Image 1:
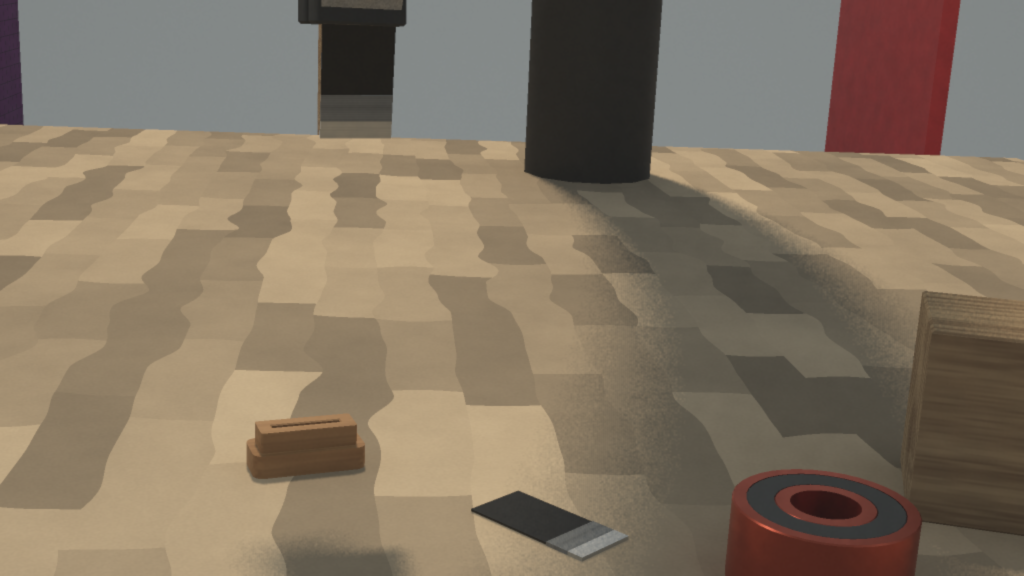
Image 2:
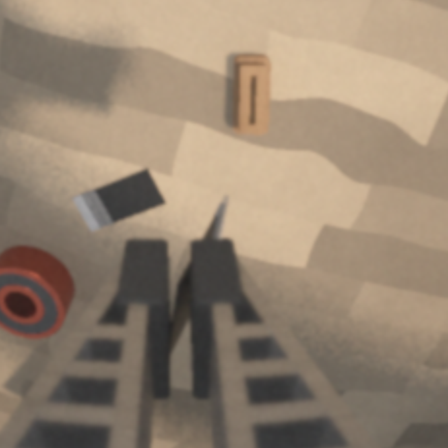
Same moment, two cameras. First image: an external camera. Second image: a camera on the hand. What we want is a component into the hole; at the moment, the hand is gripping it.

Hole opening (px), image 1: (306,423)
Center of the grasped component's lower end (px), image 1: (355,137)
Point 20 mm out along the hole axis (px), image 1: (306,343)
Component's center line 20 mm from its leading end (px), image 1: (358,49)
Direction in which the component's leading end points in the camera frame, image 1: [-0.08, 0.89, 0.46]
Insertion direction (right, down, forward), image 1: [-0.05, 0.97, 0.25]
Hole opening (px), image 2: (252,100)
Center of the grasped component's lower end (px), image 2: (220,229)
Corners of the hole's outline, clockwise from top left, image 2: (250,75), (256,76), (254,124), (249,124)
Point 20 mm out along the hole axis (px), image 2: (257,118)
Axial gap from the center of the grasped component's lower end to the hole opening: 70 mm
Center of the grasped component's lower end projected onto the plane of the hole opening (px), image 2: (220,123)
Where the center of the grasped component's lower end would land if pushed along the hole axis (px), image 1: (350,435)
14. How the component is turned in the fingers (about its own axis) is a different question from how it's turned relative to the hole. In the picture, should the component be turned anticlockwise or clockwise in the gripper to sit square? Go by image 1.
anticlockwise
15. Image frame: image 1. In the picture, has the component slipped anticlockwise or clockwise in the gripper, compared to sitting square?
clockwise
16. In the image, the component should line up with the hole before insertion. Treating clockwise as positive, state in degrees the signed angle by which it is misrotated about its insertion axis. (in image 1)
+8°
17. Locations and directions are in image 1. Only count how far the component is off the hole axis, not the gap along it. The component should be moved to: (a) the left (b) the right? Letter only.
a
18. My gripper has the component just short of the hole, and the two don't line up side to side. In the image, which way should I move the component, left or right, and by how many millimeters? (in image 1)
Left, 10 mm
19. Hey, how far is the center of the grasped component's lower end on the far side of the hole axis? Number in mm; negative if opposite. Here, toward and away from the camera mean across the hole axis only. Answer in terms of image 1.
-8
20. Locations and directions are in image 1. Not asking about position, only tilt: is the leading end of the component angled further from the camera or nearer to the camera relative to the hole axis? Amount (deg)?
Further, 13°
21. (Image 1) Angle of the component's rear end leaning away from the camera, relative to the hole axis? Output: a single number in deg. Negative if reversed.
-13
